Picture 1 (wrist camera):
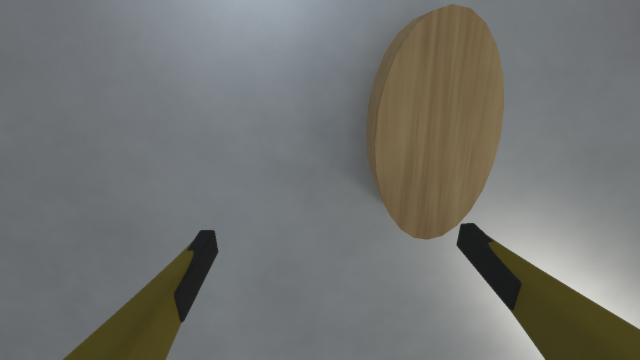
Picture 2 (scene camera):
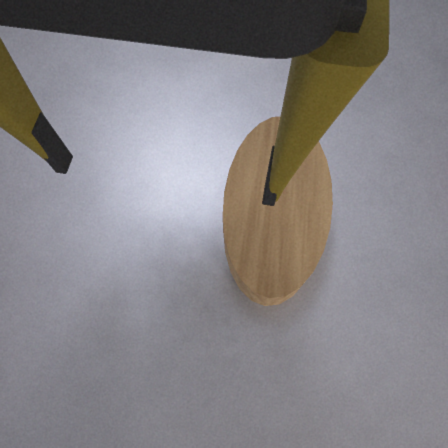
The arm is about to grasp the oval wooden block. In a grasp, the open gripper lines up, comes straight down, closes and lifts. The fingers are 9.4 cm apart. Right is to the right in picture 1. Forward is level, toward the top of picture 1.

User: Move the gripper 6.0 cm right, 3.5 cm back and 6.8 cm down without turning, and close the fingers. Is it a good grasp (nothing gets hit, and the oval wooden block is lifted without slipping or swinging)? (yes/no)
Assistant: no

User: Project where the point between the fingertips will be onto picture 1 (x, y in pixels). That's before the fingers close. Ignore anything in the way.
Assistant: (417, 223)

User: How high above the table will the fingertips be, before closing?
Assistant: 0.8 cm
